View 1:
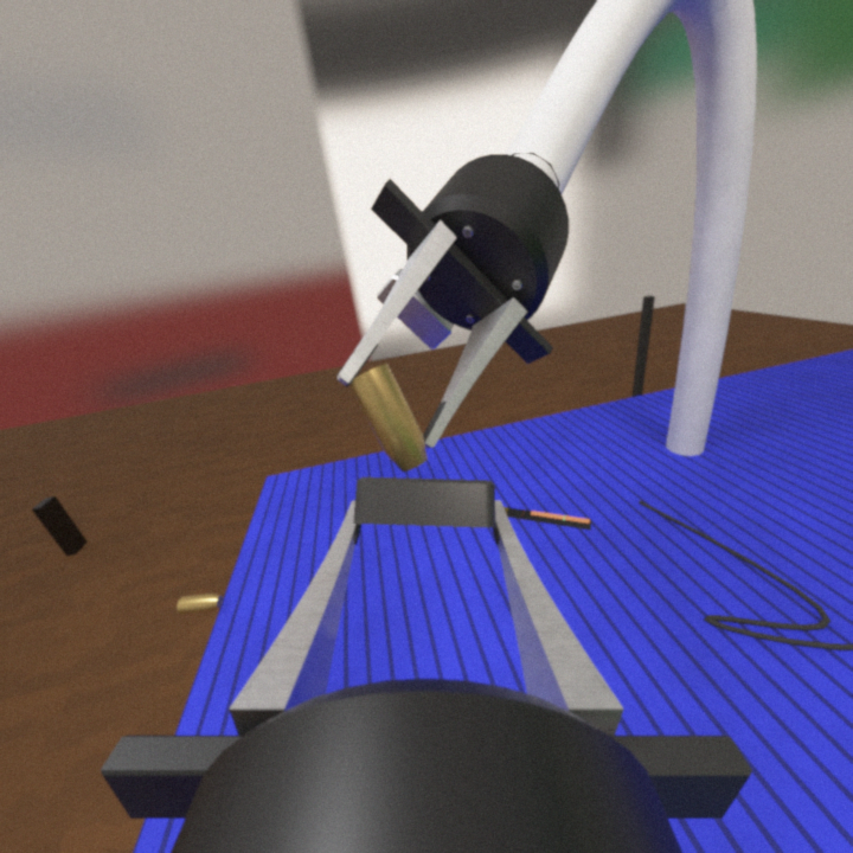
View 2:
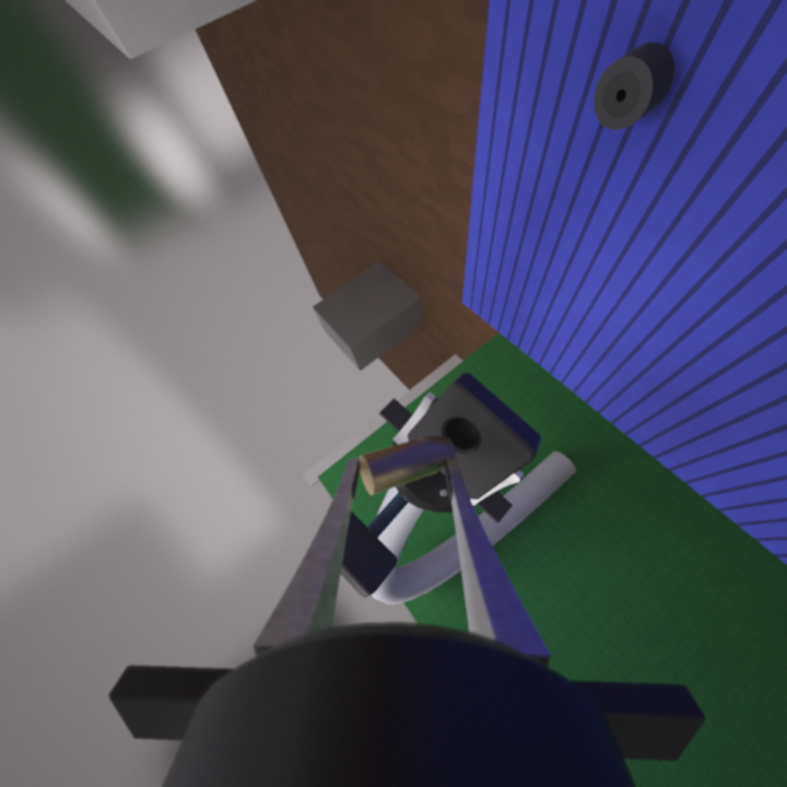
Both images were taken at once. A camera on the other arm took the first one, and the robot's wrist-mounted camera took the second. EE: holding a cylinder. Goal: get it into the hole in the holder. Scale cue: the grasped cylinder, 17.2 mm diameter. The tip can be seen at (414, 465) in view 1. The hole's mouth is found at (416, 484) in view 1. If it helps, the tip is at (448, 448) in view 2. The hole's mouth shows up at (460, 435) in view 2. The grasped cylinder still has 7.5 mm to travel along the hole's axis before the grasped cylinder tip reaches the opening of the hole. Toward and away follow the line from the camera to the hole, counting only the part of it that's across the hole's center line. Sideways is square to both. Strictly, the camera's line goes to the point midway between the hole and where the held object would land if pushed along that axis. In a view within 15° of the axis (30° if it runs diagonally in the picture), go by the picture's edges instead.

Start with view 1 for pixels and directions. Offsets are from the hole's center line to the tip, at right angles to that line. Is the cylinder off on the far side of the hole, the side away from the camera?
No

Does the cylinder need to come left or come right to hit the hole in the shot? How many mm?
Right, 0.8 mm

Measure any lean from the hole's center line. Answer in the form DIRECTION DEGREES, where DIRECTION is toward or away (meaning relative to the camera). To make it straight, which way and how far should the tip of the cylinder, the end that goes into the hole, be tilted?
toward 20.1

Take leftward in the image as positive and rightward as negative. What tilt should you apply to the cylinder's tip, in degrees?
28.7°

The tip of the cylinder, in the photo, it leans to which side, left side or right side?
right

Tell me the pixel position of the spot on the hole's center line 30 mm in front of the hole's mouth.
(418, 415)

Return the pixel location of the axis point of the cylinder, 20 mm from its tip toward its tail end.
(392, 421)

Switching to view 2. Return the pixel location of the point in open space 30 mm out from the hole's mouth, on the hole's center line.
(435, 469)

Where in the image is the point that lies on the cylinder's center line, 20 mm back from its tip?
(410, 460)

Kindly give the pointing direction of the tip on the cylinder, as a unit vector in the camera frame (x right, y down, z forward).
[0.90, -0.21, 0.37]

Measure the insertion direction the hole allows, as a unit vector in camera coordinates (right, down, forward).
[0.50, -0.37, 0.78]

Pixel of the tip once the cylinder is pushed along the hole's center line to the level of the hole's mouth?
(454, 440)

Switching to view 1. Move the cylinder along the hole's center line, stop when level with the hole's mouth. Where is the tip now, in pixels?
(414, 483)

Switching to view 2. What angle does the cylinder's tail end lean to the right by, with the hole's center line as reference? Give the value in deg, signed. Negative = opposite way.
-29.9

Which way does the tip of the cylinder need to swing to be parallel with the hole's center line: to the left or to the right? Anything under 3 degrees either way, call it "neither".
left
